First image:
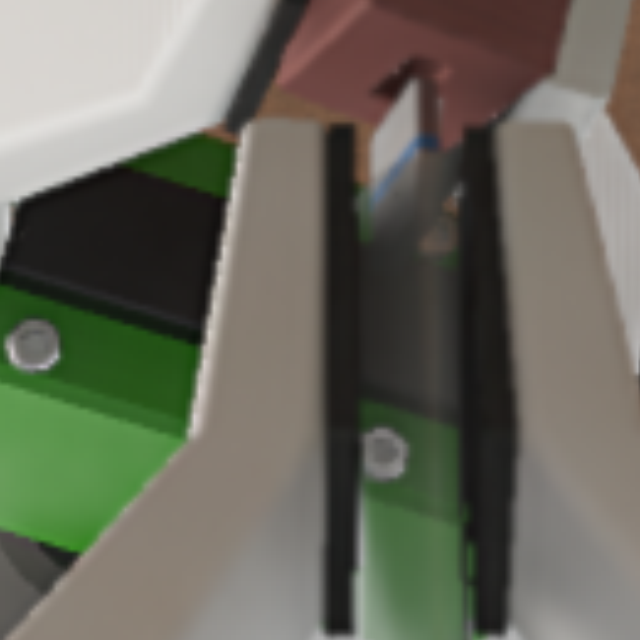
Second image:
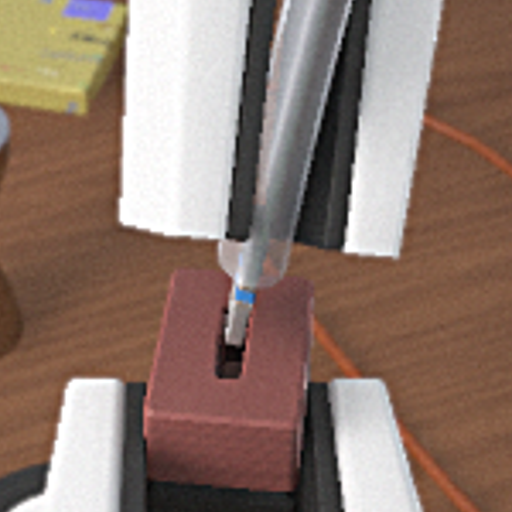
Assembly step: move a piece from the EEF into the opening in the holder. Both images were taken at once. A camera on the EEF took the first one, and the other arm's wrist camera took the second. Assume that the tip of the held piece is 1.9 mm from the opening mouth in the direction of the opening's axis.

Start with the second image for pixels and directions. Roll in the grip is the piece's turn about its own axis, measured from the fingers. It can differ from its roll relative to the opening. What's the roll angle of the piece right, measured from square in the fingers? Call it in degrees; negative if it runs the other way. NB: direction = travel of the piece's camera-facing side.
-18
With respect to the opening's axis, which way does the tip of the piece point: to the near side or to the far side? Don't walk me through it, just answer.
near side
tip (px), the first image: [404, 109]
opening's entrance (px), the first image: [408, 82]
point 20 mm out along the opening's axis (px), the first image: [327, 381]
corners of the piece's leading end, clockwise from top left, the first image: [415, 76], [438, 80], [394, 141], [372, 138]
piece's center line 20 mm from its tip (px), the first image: [409, 406]
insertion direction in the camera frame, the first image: [0.26, -0.84, 0.48]
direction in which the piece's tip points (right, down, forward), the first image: [0.00, -0.78, 0.63]
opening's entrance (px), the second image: [232, 340]
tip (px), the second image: [235, 322]
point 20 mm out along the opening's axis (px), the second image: [235, 148]
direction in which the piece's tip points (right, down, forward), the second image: [-0.21, 0.93, 0.31]
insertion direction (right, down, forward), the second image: [0.01, 0.86, 0.51]
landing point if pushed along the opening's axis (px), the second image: [235, 339]
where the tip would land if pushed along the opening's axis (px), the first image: [412, 83]
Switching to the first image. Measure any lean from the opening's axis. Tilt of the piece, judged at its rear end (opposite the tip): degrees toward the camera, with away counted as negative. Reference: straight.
10°
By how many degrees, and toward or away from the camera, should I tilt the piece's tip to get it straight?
10 degrees, toward the camera.
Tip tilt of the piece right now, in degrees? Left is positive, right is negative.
+14°
